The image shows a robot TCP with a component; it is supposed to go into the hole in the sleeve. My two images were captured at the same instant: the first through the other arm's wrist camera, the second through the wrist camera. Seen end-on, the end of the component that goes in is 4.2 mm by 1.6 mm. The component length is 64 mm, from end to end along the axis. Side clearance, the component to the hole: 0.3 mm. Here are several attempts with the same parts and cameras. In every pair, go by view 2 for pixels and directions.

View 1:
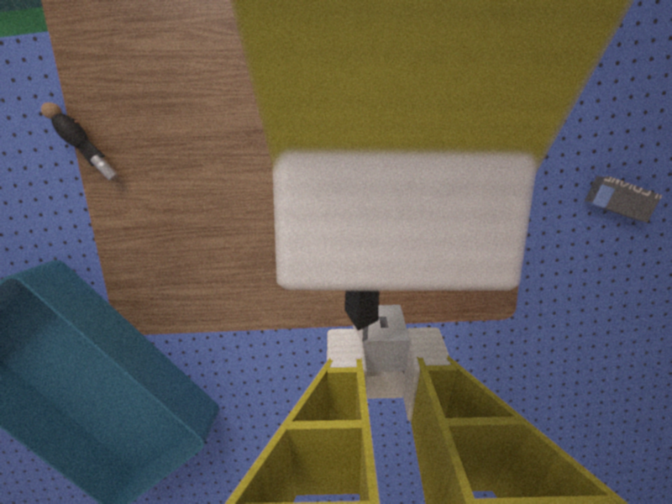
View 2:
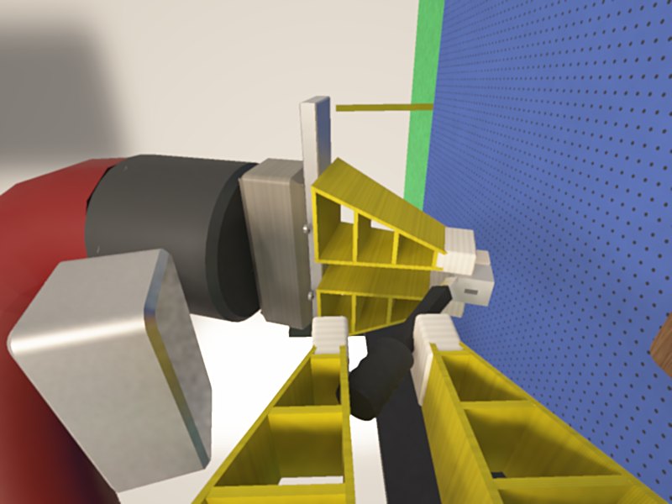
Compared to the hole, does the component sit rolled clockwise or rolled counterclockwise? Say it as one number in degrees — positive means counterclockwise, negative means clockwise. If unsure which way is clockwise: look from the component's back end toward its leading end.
27

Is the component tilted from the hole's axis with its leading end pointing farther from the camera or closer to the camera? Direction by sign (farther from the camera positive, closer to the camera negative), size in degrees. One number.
7

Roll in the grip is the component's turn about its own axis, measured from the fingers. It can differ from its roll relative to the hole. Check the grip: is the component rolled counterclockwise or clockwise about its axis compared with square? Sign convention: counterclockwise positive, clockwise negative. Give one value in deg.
25

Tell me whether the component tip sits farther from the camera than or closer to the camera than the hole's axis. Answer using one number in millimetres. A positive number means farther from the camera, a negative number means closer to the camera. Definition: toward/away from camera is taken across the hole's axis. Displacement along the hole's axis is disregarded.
-8
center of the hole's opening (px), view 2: (471, 291)

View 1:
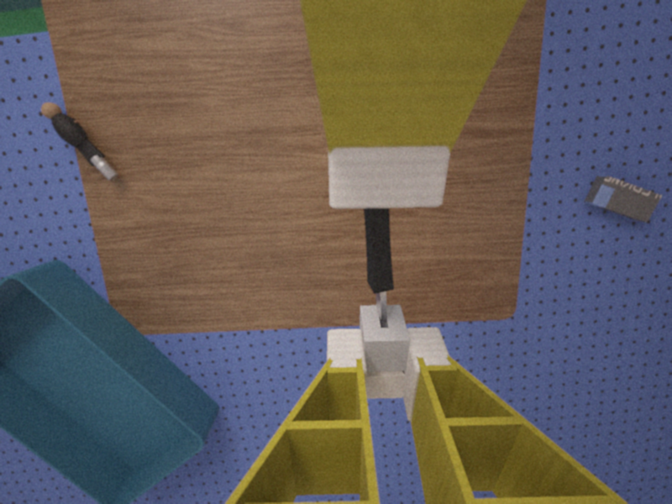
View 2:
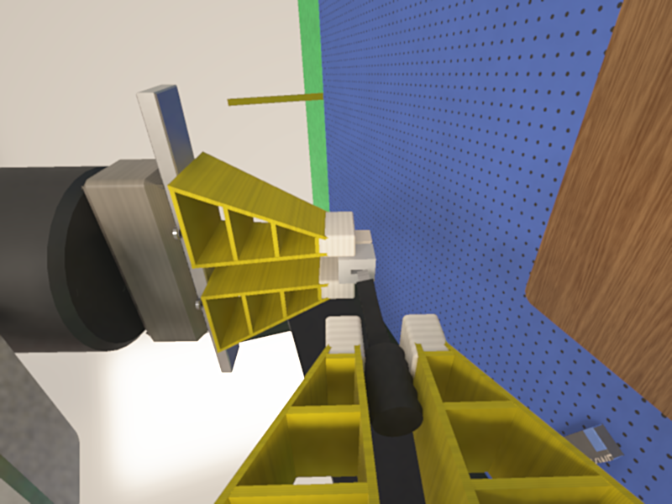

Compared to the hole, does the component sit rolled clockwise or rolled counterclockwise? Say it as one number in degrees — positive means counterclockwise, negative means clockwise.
11

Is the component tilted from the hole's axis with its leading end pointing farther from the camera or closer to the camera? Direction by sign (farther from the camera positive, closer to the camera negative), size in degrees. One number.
5

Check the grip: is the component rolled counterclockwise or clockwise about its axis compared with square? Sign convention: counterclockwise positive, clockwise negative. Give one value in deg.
11
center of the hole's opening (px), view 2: (356, 271)
